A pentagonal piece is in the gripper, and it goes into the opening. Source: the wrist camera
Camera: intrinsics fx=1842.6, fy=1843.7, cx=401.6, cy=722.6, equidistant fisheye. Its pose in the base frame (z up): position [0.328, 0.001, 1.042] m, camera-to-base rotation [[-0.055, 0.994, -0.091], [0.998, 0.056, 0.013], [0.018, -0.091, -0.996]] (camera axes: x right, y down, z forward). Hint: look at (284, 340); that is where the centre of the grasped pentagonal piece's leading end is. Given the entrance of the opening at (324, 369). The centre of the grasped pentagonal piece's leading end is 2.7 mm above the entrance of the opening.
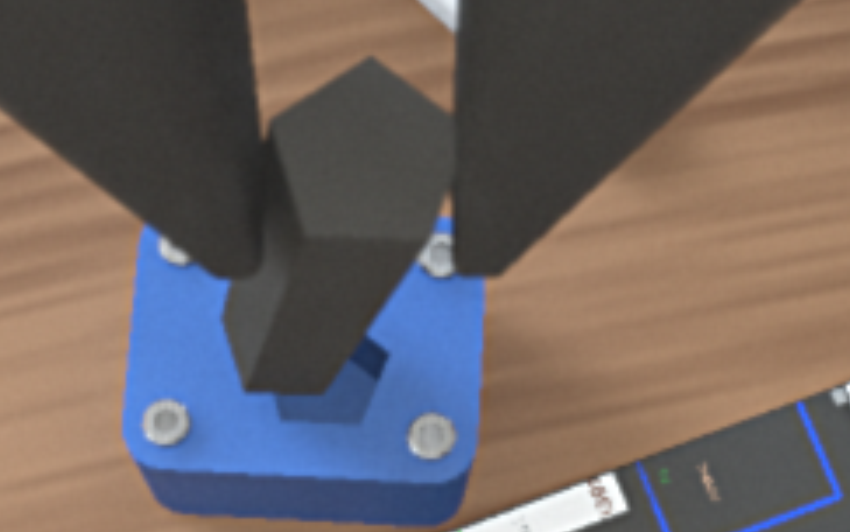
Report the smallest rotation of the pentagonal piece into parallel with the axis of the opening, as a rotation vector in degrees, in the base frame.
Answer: [7, -7, 0]
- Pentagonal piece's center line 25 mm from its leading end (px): (303, 299)

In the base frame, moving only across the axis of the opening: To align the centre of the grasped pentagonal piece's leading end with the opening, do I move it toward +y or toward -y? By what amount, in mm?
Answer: +y, 4.8 mm

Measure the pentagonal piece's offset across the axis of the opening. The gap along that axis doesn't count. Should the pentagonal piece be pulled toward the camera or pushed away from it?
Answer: pulled

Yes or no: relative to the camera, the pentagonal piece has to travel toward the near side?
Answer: Yes
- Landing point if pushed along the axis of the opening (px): (285, 347)

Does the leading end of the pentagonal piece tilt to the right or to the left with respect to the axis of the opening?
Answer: Left

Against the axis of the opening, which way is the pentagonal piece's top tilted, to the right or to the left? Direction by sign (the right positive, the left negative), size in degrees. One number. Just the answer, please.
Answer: 6

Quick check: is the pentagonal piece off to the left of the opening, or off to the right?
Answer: It's off to the left.

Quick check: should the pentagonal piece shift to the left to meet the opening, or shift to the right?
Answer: It should shift to the right.

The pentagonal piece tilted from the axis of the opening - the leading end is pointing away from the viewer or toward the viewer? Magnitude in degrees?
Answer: Away, 8°

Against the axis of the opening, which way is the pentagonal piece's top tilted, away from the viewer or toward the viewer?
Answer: Toward

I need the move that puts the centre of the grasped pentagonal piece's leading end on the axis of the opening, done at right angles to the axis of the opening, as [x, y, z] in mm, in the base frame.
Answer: [2.6, 4.8, 0.0]

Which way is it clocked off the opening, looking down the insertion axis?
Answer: Counterclockwise

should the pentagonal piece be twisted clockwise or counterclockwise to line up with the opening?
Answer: clockwise
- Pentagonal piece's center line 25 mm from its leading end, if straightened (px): (274, 271)
